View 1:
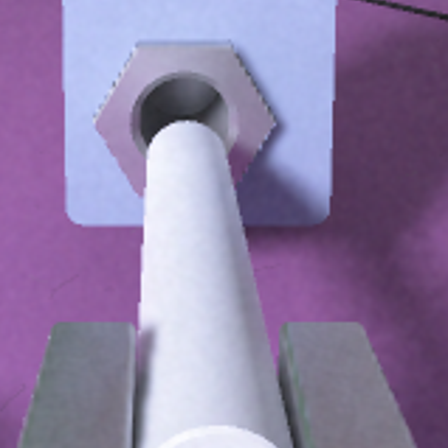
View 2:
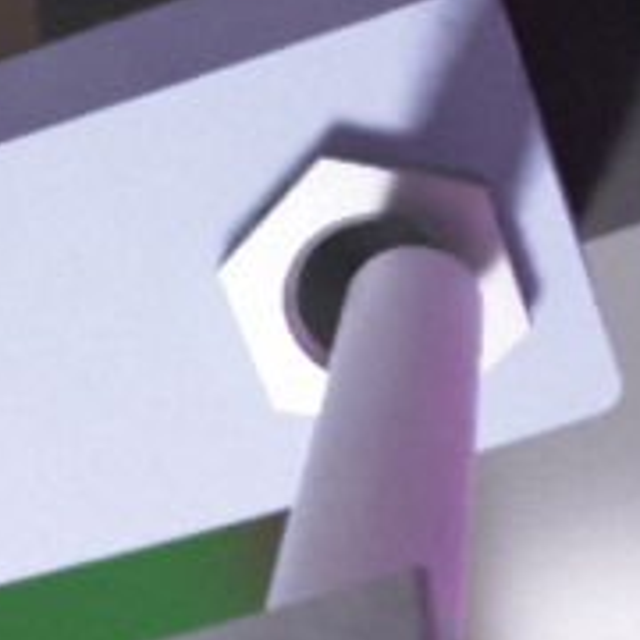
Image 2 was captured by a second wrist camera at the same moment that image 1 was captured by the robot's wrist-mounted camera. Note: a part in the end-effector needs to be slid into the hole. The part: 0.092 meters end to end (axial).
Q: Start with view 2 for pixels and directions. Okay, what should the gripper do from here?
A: Swing the part's back end 4° to the right, pivoting on its leading end. Shift the part 4 mm to the left and 2 mm away from the viewer. Then slide it straight in.
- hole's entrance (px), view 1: [184, 123]
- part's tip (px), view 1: [186, 159]
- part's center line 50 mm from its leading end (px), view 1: [197, 284]
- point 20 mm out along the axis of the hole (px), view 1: [187, 166]
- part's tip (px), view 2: [415, 310]
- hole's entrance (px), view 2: [375, 300]
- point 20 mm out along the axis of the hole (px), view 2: [373, 385]
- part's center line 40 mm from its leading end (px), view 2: [380, 525]
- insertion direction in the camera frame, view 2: [0.06, -0.24, 0.97]
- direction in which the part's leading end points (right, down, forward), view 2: [0.14, -0.27, 0.95]
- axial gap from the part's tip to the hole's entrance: 6 mm
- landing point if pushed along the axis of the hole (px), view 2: [414, 286]
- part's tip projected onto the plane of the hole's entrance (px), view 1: [185, 146]
